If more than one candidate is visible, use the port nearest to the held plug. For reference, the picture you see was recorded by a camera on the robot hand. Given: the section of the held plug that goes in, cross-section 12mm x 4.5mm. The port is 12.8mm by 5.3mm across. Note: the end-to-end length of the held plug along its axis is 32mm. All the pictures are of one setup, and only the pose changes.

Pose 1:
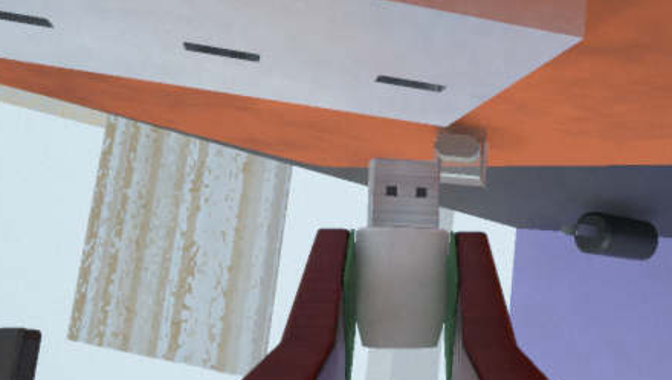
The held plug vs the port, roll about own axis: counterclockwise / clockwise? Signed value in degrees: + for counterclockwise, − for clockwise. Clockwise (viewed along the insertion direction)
0
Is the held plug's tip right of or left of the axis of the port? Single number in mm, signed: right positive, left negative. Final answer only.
0.4
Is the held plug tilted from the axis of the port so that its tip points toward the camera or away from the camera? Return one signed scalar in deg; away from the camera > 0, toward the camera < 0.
0
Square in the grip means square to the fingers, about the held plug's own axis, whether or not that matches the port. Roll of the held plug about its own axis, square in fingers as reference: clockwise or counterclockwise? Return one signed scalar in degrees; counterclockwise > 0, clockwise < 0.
-13
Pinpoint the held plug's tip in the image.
(404, 161)
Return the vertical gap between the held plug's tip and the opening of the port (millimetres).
14.6 mm

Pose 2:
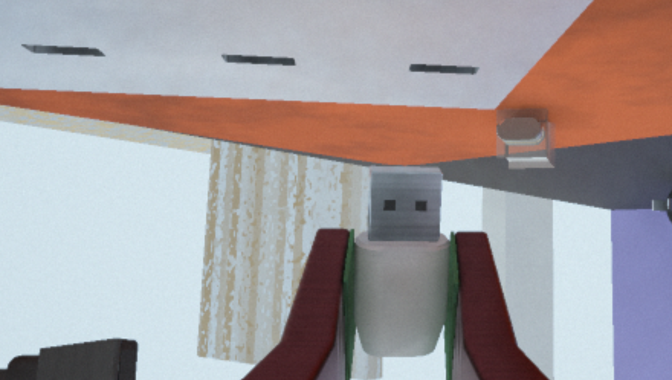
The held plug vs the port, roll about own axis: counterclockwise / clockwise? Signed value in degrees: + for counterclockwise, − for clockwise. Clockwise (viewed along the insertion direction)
-2
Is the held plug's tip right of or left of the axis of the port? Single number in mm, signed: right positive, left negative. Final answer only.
-6.3
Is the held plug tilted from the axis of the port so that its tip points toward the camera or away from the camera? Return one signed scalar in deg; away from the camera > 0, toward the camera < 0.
-20
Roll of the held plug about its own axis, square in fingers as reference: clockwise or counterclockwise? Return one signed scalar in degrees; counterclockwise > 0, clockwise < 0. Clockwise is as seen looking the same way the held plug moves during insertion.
-5
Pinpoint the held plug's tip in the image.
(405, 169)
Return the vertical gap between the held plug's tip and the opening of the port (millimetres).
20.1 mm

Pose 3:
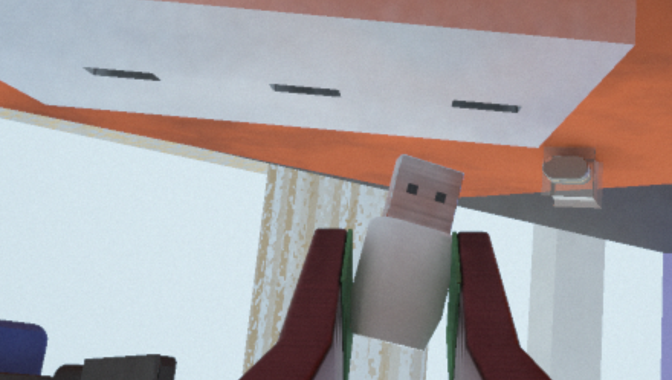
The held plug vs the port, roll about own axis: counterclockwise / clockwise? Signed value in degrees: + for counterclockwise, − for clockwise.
-13
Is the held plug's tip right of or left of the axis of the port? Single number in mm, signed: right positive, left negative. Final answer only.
-9.3
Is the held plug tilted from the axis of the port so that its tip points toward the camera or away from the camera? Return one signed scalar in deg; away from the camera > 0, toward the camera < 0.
6
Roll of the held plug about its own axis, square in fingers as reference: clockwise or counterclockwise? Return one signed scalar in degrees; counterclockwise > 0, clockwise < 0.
-14
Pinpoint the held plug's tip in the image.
(430, 165)
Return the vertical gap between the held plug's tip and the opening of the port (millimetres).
12.1 mm

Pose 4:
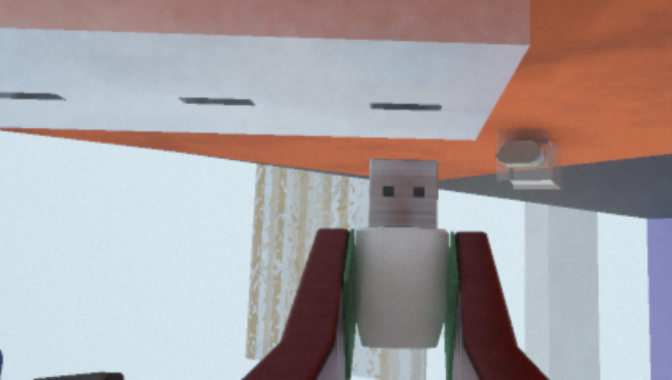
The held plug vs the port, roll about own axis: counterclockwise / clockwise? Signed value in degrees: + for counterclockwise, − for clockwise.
0
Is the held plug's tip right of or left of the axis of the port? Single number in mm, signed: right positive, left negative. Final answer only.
0.0
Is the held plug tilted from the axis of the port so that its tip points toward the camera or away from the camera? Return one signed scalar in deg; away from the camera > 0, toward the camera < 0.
0
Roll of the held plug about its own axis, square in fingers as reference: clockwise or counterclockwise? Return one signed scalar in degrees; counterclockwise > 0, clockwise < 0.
0
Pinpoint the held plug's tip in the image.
(404, 161)
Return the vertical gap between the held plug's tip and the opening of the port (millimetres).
9.8 mm

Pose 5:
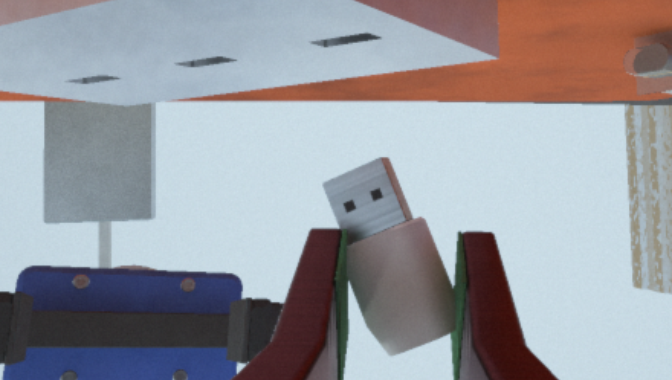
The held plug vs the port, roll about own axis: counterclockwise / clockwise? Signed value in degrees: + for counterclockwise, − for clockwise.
-14
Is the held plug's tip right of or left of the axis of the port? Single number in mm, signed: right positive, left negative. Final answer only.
1.3
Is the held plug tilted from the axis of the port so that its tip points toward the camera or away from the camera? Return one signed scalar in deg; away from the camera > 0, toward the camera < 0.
5
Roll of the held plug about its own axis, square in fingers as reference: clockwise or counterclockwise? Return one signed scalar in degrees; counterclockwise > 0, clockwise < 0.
17
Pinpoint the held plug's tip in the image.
(355, 169)
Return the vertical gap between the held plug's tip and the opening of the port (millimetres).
22.8 mm

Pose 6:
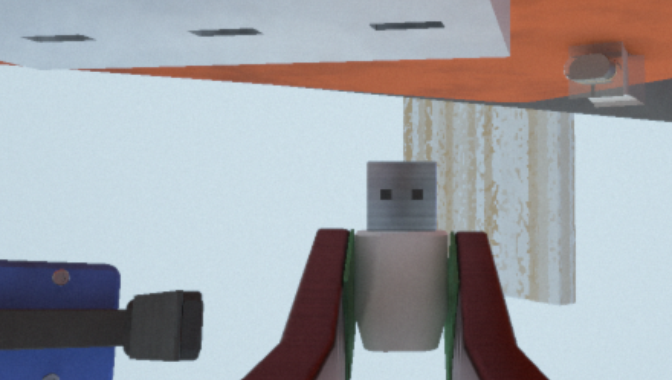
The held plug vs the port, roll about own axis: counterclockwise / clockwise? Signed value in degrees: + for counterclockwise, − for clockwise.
-12
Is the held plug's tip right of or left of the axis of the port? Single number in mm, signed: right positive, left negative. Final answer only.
-0.9
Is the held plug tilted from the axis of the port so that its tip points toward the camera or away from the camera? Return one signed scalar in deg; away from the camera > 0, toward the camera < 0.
0
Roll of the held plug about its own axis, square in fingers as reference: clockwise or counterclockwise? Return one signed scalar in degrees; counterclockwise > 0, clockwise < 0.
0
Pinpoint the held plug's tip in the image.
(401, 161)
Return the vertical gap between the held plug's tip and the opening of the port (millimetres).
23.5 mm

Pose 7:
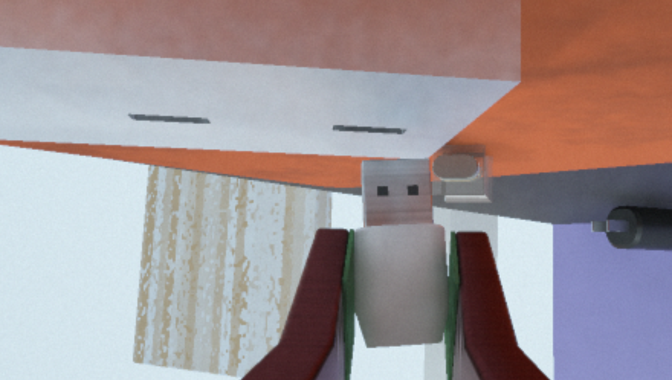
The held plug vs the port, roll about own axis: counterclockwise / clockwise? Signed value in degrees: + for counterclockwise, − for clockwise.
1
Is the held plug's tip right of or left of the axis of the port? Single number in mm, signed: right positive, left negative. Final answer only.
4.7
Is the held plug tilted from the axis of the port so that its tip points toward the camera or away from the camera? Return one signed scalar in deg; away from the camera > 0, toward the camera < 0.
4
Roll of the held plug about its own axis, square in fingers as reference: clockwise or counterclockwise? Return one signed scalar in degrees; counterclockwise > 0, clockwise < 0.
-6
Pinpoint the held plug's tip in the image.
(394, 161)
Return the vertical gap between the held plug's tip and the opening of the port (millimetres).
5.1 mm

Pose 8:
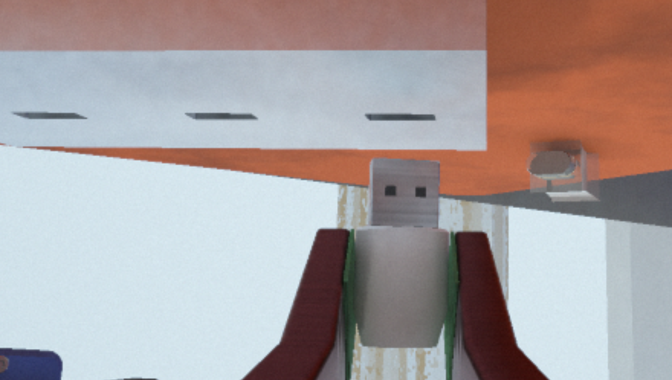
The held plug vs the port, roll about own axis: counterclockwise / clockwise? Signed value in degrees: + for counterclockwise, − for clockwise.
-15
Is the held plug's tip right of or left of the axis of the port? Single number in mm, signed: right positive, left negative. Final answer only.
1.0
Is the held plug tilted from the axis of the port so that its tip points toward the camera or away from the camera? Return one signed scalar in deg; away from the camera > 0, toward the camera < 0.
0
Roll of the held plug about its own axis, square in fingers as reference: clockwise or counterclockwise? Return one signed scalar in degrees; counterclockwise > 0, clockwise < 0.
-8
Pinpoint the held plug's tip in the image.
(404, 161)
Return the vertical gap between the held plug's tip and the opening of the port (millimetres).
8.5 mm
